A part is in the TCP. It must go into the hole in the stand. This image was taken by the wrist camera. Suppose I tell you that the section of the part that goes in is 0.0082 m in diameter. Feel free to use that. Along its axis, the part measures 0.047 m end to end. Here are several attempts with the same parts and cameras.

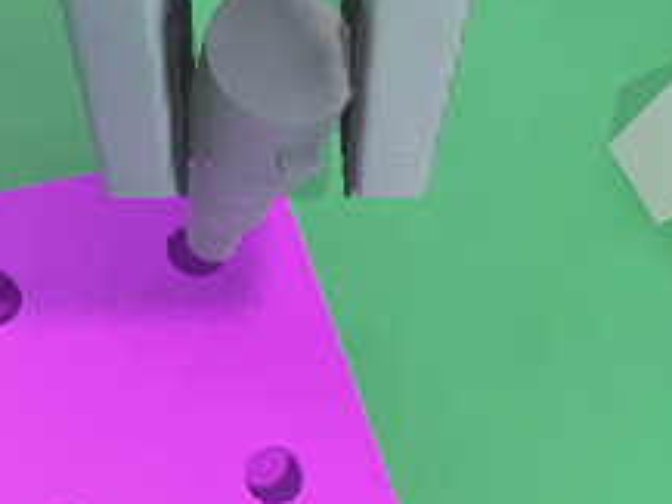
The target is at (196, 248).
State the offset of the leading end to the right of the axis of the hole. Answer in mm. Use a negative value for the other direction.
2

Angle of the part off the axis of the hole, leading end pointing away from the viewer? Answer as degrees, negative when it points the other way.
0.0
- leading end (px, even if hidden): (211, 237)
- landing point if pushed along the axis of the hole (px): (206, 251)
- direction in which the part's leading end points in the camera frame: [-0.22, 0.21, 0.95]

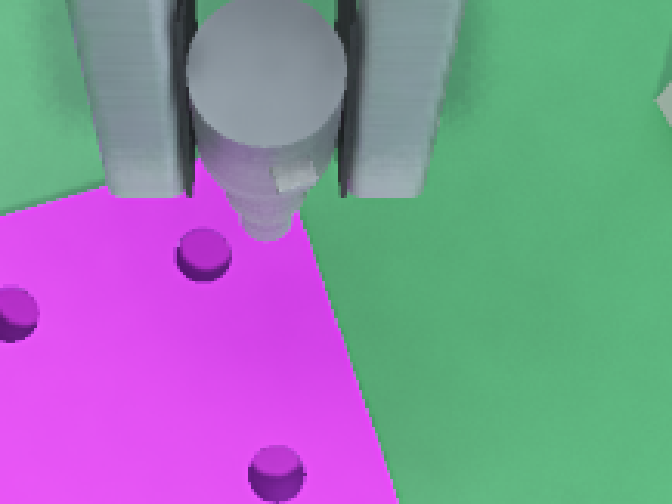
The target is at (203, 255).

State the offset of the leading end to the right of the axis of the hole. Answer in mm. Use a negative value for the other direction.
10

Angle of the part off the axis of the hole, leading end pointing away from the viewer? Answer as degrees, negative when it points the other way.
0.9
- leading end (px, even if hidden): (266, 216)
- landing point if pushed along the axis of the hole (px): (262, 241)
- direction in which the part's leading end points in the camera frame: [0.00, 0.09, 1.00]

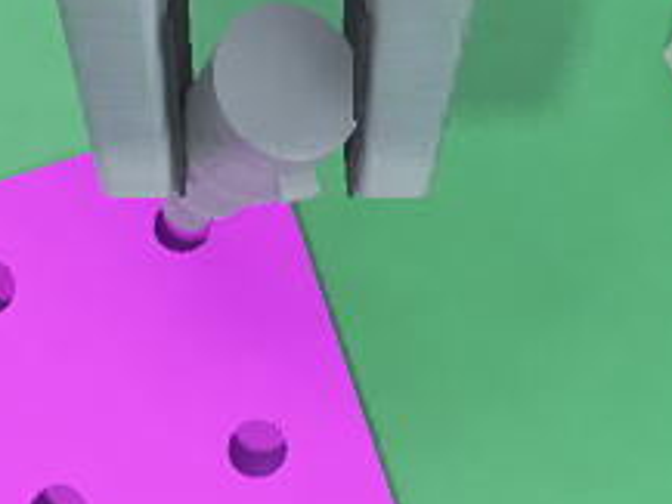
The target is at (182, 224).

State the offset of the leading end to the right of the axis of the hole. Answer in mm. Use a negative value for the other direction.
2

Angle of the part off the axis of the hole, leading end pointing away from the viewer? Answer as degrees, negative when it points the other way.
6.7
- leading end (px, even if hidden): (187, 205)
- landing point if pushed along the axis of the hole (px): (191, 220)
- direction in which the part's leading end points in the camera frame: [-0.31, 0.04, 0.95]

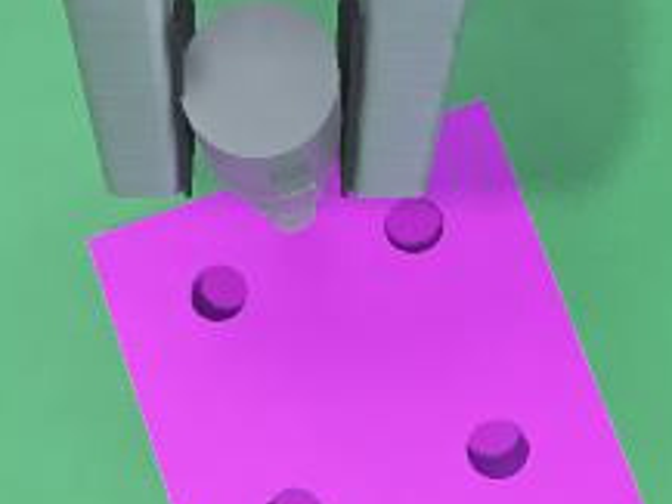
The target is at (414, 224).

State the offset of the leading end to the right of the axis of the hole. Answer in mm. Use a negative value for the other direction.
-19

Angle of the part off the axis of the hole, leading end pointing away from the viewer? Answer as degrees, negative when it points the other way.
5.7
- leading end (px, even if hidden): (291, 207)
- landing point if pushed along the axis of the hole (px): (293, 221)
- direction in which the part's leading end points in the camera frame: [0.10, 0.04, 0.99]

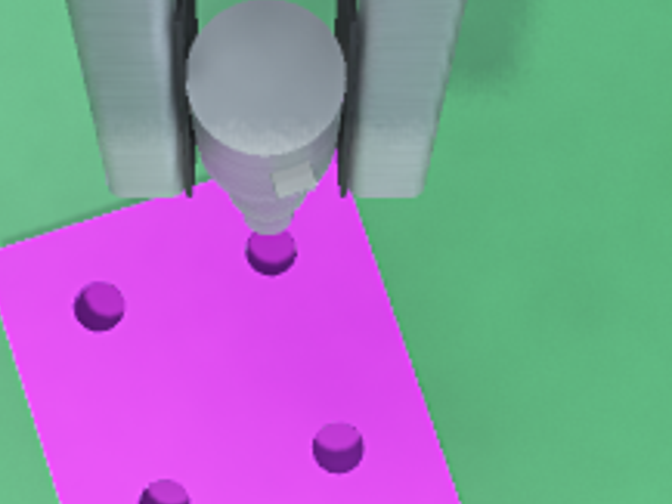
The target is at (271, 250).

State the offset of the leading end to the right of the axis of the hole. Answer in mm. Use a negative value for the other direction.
-1

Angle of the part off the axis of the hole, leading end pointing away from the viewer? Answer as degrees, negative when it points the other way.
2.3
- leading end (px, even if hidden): (268, 209)
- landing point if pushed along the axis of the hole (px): (267, 265)
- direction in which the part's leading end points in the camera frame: [0.01, 0.05, 1.00]

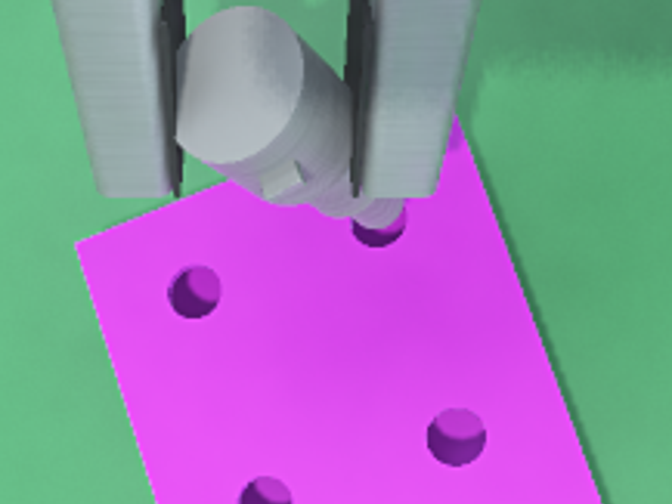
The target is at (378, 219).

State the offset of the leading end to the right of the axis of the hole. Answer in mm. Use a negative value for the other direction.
1
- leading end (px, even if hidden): (378, 203)
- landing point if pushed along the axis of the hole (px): (386, 228)
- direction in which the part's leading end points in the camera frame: [0.44, 0.04, 0.90]
